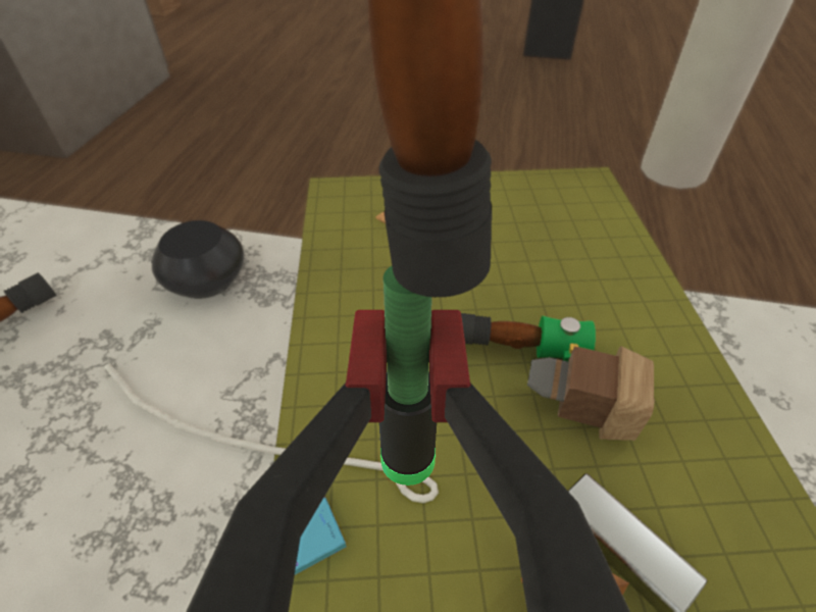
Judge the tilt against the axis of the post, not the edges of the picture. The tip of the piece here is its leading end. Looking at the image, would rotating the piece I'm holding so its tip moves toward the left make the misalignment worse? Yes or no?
No

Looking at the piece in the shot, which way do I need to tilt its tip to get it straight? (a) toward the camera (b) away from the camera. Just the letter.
a

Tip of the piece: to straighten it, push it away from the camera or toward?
Toward

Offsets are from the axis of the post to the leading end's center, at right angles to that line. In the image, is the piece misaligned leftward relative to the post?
No
